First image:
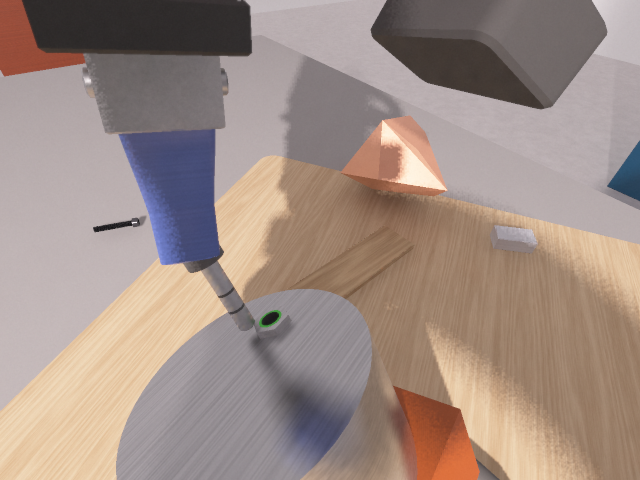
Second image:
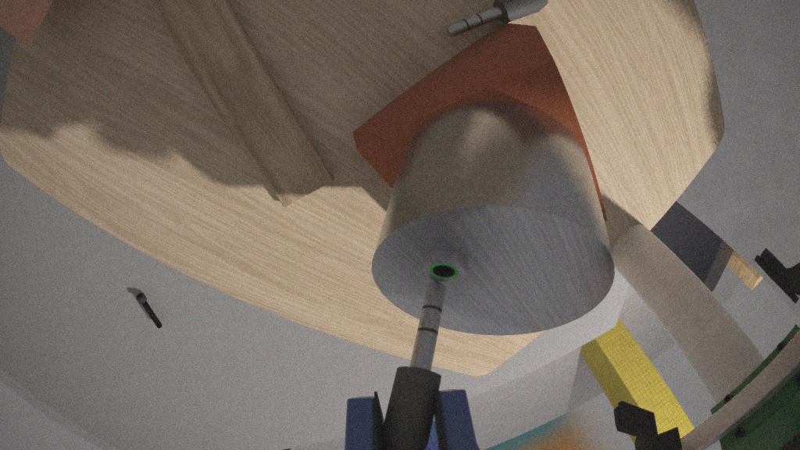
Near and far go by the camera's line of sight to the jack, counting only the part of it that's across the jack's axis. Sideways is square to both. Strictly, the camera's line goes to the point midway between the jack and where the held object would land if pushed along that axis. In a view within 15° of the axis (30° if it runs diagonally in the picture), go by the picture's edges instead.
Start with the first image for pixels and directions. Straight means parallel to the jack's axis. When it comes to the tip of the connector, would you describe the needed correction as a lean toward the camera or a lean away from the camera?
Away

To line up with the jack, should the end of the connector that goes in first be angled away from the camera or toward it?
away

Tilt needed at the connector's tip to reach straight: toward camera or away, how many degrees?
Away, 2°

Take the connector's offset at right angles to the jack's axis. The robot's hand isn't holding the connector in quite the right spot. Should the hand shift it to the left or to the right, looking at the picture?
It should shift it to the right.
